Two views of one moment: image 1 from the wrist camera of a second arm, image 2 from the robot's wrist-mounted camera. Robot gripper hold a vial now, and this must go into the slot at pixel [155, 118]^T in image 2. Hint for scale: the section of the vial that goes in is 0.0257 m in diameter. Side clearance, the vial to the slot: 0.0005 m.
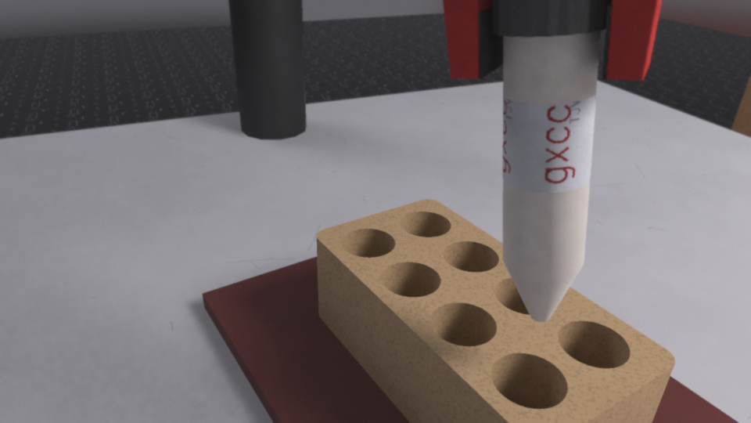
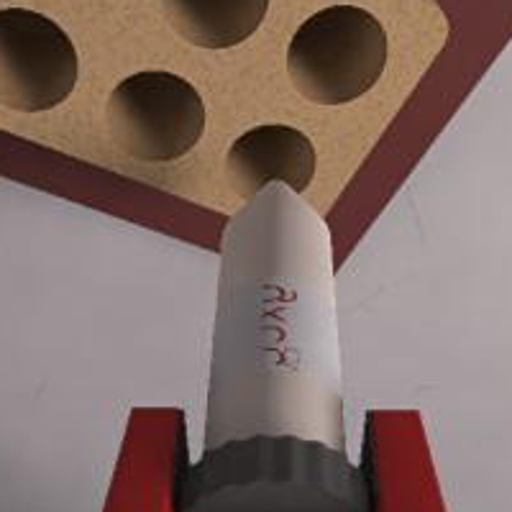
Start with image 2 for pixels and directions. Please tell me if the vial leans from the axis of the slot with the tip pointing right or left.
Right
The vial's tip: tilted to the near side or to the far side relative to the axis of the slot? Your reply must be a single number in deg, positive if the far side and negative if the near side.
2.3
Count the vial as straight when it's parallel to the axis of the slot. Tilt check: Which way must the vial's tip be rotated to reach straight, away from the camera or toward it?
The tip must be rotated 2.3° toward the camera.
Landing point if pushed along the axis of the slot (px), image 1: (529, 365)
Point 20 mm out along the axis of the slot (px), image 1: (468, 282)
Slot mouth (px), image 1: (463, 323)
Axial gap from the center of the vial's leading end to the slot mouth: 22.9 mm
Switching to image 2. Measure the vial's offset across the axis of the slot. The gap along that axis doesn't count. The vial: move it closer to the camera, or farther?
Closer
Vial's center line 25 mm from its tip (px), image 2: (276, 249)
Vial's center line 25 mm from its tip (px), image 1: (542, 253)
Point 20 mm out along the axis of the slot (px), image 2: (158, 158)
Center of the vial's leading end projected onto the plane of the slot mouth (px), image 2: (265, 144)
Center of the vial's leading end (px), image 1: (540, 316)
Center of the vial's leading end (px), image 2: (276, 191)
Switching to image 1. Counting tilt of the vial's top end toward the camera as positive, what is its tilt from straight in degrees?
-3.0°
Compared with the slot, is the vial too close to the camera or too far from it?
Too close
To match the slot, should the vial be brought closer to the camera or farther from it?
Farther
